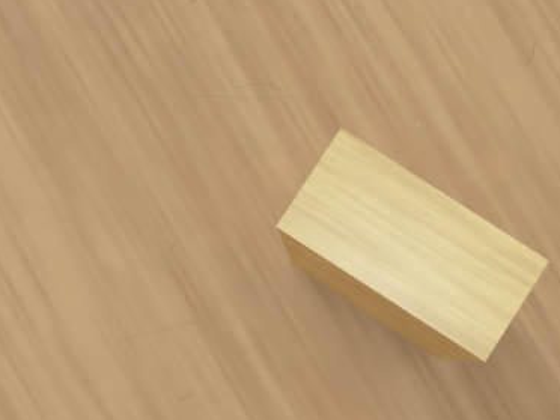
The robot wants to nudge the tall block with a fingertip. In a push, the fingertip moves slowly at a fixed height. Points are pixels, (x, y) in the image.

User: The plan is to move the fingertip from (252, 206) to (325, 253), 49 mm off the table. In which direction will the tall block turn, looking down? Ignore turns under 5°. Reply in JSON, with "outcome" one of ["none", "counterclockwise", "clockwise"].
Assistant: {"outcome": "counterclockwise"}
